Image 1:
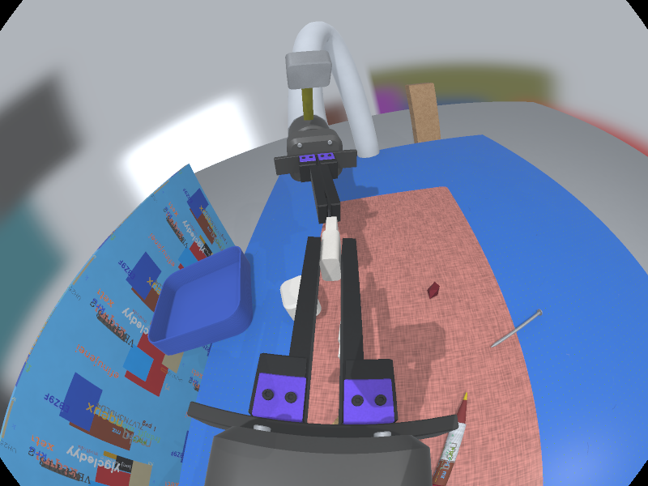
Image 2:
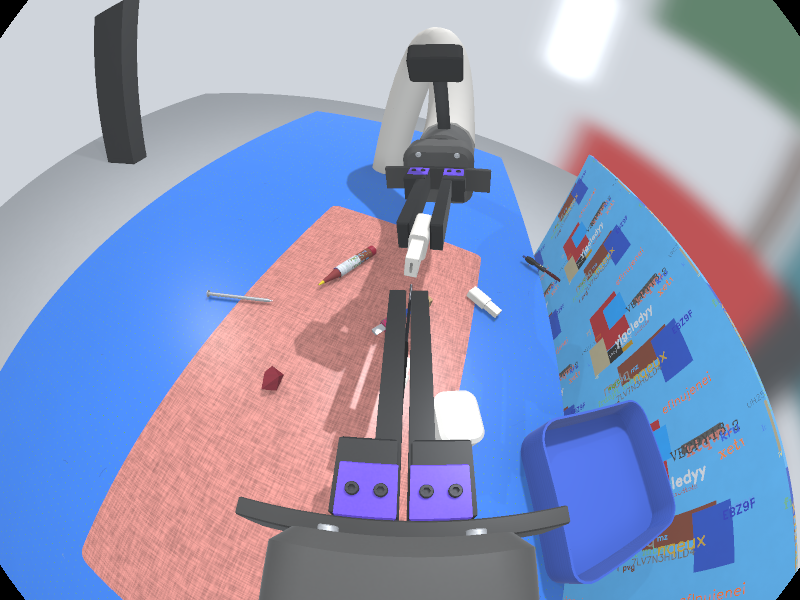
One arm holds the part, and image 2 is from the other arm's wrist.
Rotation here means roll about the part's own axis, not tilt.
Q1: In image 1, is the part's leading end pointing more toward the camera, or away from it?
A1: Away

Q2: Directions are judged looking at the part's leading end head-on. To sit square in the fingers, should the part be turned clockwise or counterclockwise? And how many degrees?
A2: Counterclockwise, 8°

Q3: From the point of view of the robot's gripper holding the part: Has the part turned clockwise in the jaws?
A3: No
